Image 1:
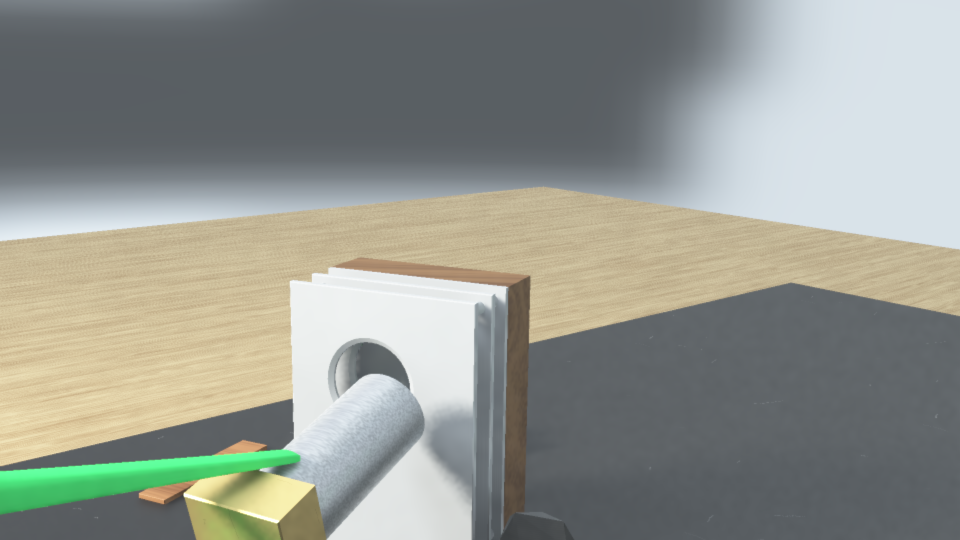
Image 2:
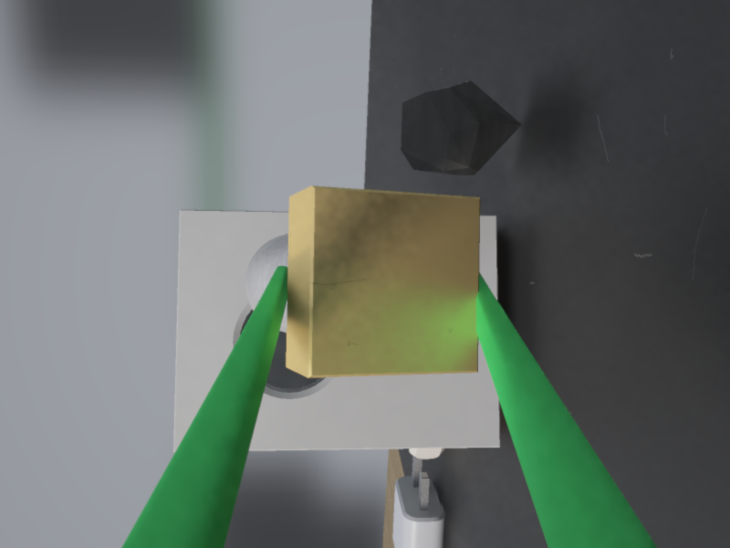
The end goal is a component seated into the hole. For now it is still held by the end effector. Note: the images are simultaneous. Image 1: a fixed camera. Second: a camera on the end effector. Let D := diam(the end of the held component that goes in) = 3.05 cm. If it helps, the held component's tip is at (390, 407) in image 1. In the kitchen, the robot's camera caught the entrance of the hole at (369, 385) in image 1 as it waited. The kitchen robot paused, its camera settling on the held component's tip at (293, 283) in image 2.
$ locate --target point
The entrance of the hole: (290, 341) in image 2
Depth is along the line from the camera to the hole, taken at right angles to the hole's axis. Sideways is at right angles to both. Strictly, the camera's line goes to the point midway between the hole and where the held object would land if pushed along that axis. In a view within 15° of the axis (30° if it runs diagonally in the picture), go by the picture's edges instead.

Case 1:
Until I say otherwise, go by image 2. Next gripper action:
Tilt the component's tail end 14.9° left and 4.0° up in the image, pivoting on its leading end. Shift the component 18.2 mm down in the image. Then slide it straight in.
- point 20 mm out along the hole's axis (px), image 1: (342, 401)
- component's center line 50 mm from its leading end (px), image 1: (309, 488)
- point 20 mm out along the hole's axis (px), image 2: (289, 342)
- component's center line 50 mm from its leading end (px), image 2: (343, 283)
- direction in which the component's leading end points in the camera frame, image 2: [-0.34, 0.01, 0.94]
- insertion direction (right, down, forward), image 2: [-0.09, 0.09, 0.99]
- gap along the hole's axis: 16.4 mm
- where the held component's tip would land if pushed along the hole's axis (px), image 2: (293, 286)
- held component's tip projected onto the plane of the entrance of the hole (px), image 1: (412, 394)

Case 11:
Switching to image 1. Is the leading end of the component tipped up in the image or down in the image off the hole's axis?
up

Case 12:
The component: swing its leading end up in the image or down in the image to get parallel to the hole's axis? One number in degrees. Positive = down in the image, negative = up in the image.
9.9

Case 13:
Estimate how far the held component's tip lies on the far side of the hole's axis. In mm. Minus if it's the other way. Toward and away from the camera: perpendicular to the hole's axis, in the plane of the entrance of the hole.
-14.5

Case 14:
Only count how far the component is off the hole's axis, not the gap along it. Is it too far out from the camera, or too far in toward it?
Too far in toward the camera, 14.5 mm.
